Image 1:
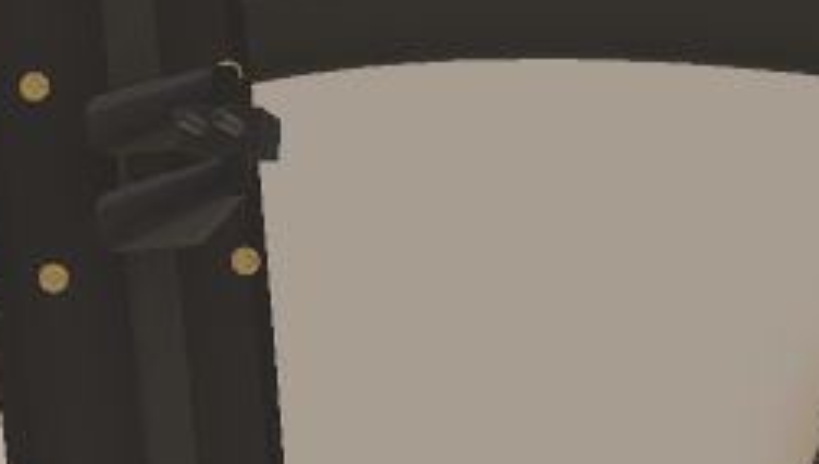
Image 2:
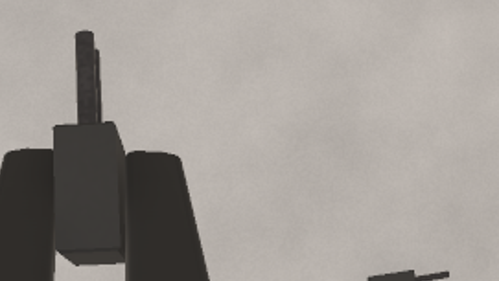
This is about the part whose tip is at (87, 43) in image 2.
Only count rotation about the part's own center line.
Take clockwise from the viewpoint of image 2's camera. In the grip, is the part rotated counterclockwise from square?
yes
